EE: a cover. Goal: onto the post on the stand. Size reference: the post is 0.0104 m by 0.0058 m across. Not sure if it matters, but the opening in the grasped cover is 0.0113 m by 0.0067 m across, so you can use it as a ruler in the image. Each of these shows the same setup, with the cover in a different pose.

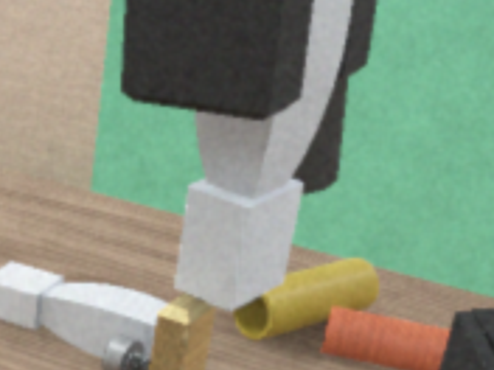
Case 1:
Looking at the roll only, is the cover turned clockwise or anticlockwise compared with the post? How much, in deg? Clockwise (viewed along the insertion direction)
9 degrees clockwise
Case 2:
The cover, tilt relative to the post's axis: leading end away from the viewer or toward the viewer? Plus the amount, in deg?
2 degrees away
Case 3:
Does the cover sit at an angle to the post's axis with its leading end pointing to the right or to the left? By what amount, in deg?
1 degree right
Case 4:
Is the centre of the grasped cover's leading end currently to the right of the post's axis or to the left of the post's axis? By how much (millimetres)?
6 mm right

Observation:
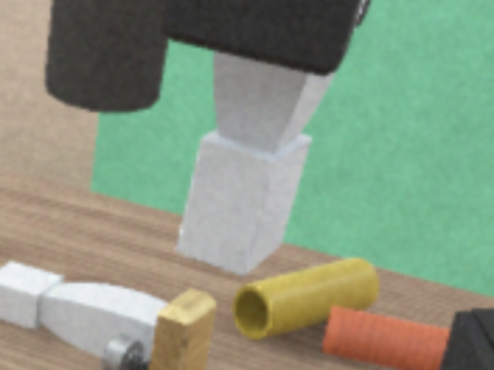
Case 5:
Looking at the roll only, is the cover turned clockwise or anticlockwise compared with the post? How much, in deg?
2 degrees anticlockwise
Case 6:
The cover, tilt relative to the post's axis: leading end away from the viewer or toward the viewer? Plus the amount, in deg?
1 degree away
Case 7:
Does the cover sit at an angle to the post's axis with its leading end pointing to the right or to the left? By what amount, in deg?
4 degrees left
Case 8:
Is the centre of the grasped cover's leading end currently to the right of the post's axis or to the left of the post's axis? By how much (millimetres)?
5 mm right

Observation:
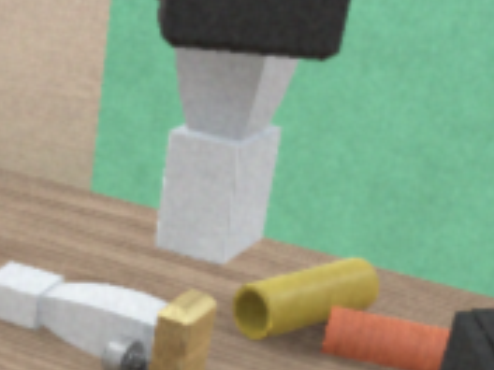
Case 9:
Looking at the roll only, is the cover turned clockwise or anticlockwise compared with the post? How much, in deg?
1 degree anticlockwise
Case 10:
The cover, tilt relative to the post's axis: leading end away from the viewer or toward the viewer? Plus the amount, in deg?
2 degrees toward
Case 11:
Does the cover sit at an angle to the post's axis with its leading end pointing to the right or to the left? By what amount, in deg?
1 degree right
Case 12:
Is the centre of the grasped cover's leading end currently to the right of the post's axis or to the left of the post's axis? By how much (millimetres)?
2 mm right

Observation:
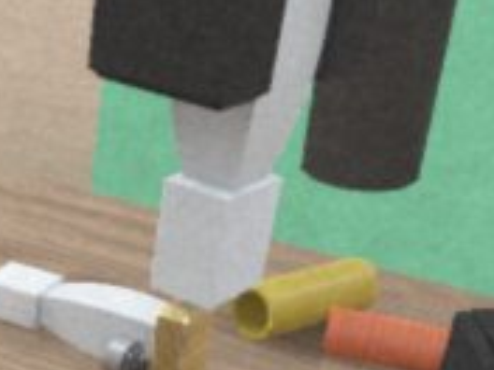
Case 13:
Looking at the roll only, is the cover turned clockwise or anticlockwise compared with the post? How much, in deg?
7 degrees clockwise
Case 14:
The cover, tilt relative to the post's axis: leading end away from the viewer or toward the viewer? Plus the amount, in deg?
0 degrees
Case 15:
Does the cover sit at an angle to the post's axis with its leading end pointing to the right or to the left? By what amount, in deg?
0 degrees
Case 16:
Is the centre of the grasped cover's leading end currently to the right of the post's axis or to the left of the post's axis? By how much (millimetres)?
2 mm right

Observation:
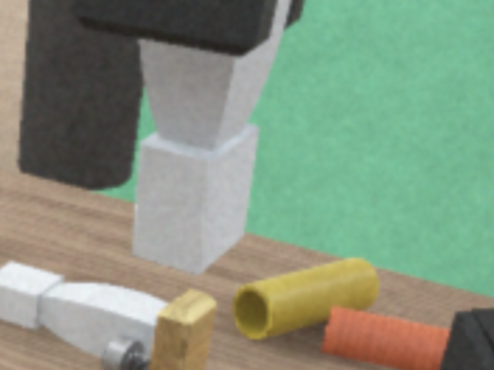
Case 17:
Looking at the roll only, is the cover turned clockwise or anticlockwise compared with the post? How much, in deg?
0 degrees
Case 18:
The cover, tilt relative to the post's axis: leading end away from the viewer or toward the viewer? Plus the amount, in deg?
5 degrees away
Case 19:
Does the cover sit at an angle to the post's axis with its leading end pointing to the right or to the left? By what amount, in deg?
2 degrees right
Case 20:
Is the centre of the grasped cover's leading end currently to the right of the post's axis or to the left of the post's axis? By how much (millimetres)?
1 mm left

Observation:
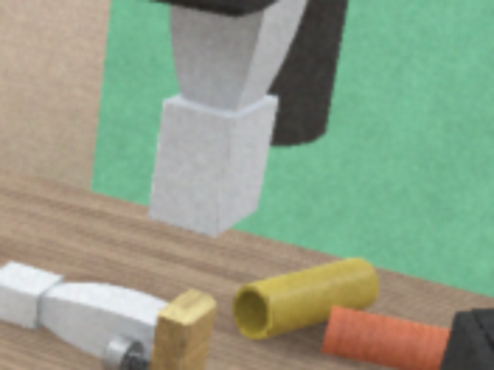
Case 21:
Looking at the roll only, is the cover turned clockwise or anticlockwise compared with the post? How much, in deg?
0 degrees
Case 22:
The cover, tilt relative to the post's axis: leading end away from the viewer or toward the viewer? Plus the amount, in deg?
0 degrees
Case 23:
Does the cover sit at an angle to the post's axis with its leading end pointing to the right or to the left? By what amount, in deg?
0 degrees
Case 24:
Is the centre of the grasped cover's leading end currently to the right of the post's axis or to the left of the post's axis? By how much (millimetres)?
0 mm

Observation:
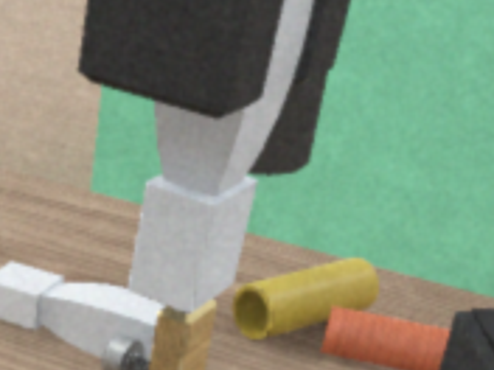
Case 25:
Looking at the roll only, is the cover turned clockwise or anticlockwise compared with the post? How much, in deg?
0 degrees
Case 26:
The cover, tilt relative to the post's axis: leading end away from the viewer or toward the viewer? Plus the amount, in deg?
0 degrees
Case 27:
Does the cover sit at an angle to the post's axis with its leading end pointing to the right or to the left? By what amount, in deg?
2 degrees left
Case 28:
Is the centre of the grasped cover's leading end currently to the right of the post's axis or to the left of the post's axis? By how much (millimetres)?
1 mm left

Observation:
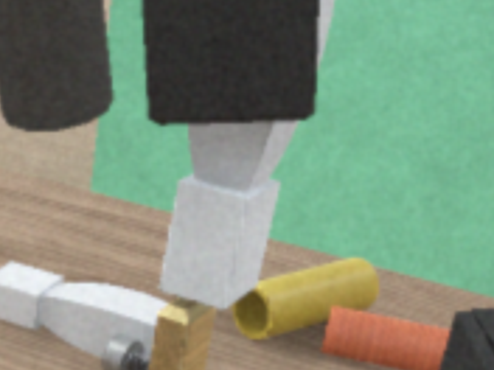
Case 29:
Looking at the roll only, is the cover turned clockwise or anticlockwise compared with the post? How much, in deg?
4 degrees anticlockwise
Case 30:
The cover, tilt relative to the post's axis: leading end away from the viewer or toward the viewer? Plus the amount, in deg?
5 degrees toward
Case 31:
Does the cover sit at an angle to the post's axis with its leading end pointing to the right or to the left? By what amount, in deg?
2 degrees left
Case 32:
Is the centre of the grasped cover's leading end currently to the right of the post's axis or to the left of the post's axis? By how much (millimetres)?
3 mm right
